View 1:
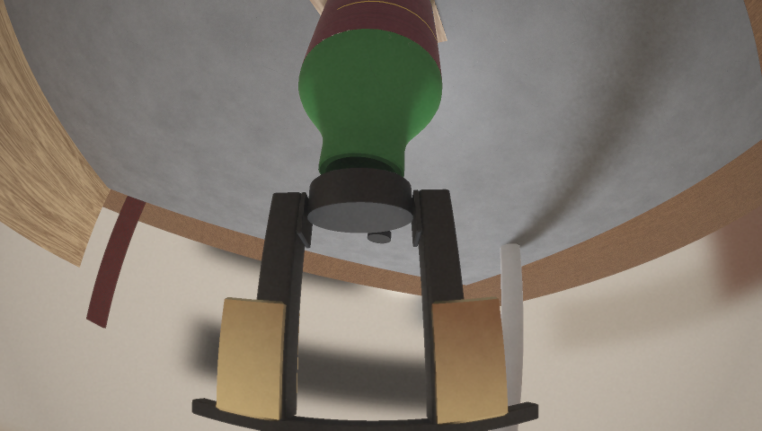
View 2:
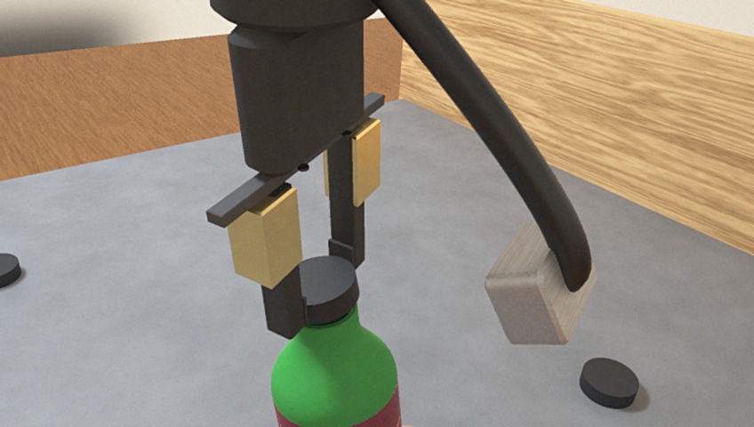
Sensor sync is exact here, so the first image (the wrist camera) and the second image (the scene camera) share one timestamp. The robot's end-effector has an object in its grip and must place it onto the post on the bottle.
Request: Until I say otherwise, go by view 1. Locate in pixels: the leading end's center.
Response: (360, 190)

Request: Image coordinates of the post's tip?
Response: (360, 175)

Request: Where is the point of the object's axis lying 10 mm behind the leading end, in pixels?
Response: (360, 213)

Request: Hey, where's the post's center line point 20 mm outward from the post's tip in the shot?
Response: (356, 220)

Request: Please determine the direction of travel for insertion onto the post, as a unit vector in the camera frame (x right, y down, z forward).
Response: [0.06, -0.93, 0.37]

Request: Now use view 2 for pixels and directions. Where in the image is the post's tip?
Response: (324, 308)

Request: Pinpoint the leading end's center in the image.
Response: (321, 298)

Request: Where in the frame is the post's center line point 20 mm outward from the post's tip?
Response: (319, 277)

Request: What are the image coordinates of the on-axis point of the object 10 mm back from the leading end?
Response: (317, 283)

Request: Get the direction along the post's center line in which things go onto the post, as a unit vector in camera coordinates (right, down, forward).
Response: [0.08, 0.88, 0.47]

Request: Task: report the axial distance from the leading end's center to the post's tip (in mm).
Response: 7 mm

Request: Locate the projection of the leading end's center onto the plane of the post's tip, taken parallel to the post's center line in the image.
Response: (322, 308)

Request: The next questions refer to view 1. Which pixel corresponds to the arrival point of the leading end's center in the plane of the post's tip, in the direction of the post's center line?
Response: (361, 175)

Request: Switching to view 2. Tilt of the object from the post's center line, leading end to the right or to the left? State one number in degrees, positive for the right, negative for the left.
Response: 5

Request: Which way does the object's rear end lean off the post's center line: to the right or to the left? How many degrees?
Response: Left, 5°

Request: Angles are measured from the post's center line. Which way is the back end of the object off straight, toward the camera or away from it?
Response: Toward the camera, by 2°.

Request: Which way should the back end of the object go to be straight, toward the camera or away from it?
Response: Away from the camera, by 2°.
